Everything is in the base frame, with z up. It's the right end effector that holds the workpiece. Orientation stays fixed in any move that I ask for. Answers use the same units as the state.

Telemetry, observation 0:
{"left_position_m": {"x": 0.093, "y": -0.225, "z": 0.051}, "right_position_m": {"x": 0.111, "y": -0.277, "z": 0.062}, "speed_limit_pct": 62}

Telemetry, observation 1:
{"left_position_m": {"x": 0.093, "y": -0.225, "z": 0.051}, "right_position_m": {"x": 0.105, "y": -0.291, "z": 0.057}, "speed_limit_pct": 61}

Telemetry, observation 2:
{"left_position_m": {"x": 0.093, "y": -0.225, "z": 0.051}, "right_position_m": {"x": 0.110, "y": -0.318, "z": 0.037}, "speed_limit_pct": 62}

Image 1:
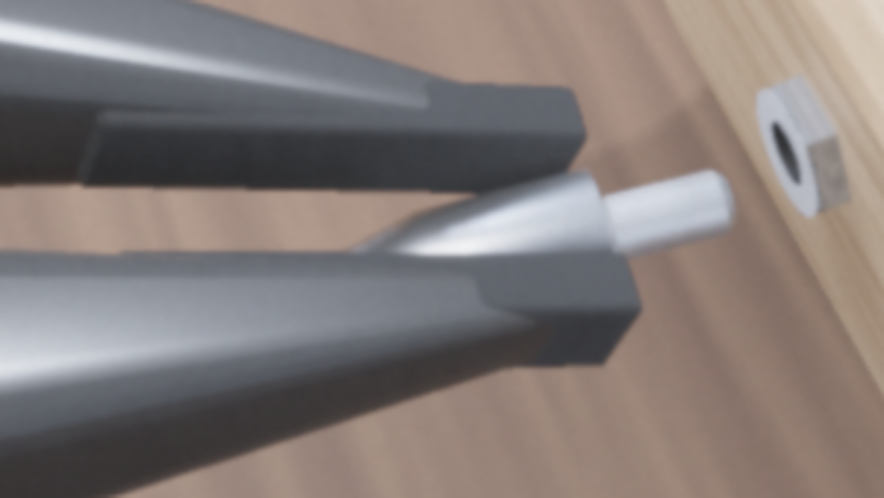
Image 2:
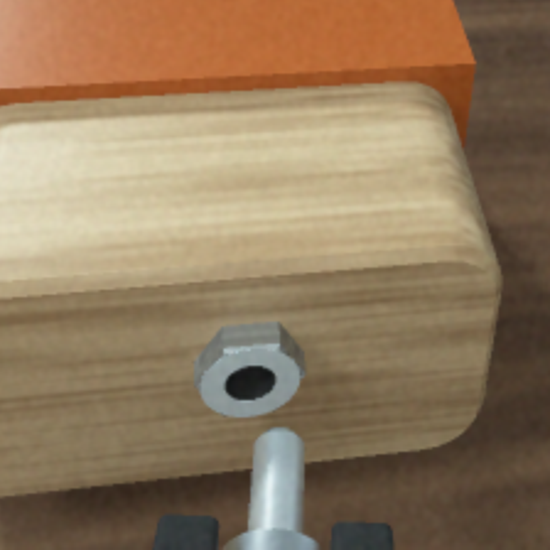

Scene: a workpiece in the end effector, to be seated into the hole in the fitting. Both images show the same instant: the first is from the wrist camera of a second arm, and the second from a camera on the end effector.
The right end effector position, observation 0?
{"x": 0.111, "y": -0.277, "z": 0.062}
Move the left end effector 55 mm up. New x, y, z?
{"x": 0.093, "y": -0.225, "z": 0.106}
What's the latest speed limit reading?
62%
